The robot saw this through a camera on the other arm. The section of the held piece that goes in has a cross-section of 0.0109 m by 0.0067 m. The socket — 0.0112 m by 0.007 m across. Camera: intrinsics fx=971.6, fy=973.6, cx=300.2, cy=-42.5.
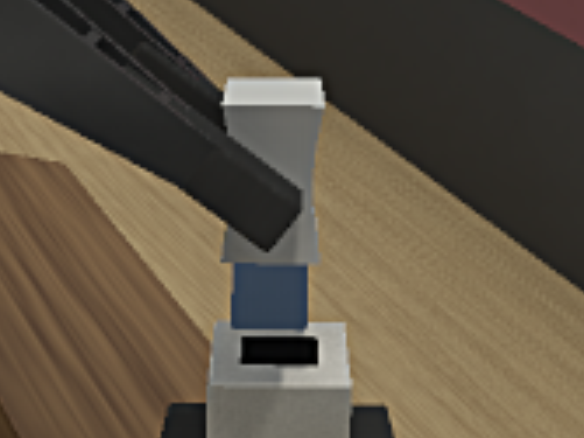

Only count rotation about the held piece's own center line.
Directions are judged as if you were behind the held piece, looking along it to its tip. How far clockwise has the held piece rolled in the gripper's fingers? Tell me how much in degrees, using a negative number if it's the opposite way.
0.0
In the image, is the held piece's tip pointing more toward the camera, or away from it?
away
